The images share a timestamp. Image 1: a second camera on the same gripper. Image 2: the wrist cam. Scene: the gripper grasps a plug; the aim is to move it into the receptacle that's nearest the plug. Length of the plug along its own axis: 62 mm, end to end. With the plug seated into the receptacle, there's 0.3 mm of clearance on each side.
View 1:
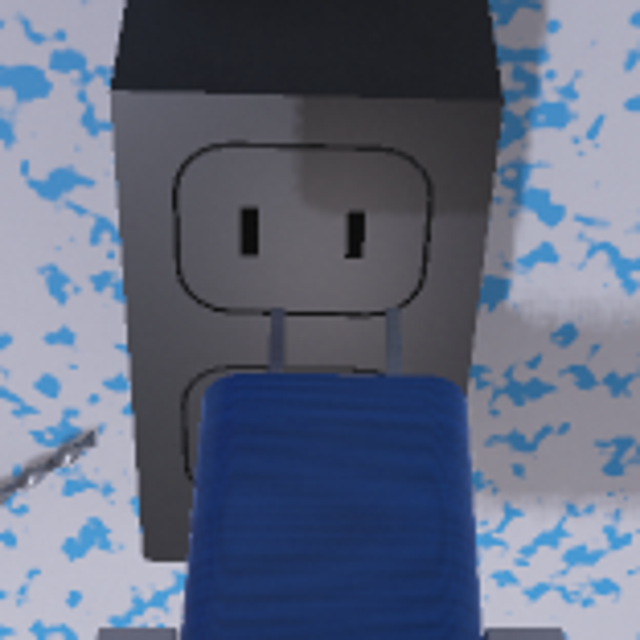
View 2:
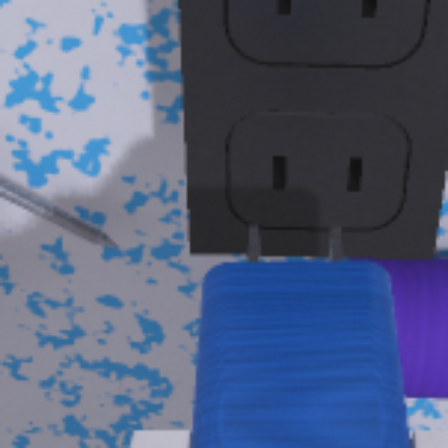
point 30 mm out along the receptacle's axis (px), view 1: (300,398)
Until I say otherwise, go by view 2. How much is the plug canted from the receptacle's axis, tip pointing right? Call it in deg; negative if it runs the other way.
-1
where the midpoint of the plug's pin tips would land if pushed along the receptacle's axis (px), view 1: (334,235)
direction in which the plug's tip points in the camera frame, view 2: [-0.01, -0.68, 0.73]
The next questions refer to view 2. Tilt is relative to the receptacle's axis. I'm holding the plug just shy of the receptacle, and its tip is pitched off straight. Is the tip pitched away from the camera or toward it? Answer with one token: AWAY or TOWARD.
AWAY
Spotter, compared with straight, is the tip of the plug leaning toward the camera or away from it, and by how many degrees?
Away from the camera, 3°
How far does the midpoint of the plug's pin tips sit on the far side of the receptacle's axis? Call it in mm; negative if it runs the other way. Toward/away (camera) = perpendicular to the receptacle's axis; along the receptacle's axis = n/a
-0.2
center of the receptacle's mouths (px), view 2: (317,174)
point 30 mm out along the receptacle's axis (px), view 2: (320,293)
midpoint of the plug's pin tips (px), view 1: (335,327)
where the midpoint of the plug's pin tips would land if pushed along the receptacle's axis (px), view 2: (294,173)
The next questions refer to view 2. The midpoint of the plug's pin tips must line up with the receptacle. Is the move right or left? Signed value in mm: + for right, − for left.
3.8
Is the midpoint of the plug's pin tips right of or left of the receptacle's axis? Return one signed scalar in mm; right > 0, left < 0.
-3.8
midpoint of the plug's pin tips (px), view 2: (294,239)
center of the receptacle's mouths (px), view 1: (302,233)
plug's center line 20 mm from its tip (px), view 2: (296,322)
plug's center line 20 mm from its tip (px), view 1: (333,455)
